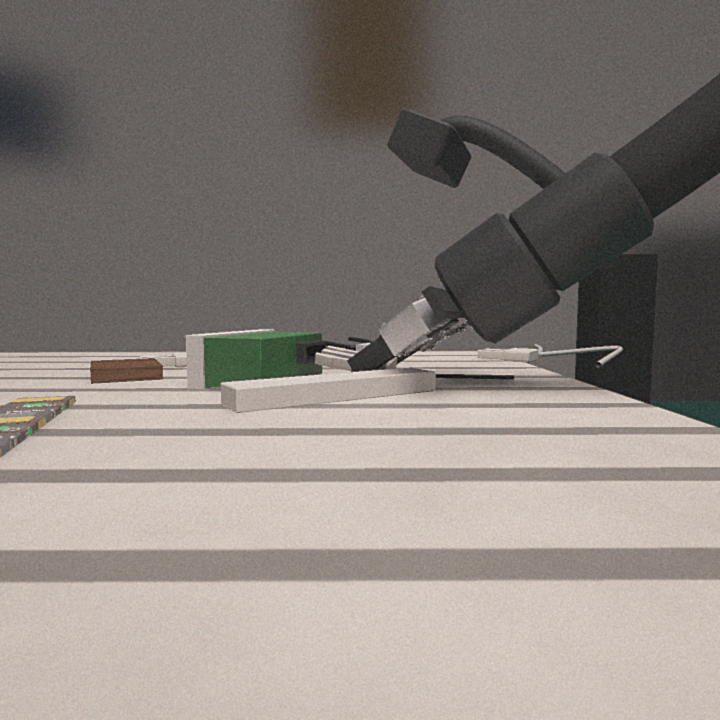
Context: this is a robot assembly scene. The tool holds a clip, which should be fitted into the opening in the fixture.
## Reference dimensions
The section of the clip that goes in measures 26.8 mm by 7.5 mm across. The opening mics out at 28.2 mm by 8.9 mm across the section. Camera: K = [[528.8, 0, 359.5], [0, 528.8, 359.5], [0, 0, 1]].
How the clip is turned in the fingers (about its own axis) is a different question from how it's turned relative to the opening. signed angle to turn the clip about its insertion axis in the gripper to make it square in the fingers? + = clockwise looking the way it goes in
+9°

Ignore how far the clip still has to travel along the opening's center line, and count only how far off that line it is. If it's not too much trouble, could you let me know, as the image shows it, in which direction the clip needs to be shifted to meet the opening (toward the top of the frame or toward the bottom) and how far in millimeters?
Toward the top of the frame, 2 mm

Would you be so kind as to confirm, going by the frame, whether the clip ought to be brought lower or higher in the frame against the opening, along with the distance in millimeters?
Higher, 2 mm

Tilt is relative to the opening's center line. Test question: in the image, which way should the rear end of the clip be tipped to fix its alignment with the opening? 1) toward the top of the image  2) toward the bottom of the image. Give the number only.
1

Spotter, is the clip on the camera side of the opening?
No

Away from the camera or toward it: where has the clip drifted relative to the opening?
Away from it

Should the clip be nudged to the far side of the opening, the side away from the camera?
No

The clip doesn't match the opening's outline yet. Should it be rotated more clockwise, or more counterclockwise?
It should be rotated more clockwise.

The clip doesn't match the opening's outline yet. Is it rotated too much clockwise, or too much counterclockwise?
It's rotated too much counterclockwise.

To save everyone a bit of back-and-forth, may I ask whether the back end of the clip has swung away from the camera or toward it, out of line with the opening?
Away

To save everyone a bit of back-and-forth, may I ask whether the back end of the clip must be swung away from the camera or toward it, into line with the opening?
Toward

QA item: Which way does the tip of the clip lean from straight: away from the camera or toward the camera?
The tip leans 5° toward the camera.
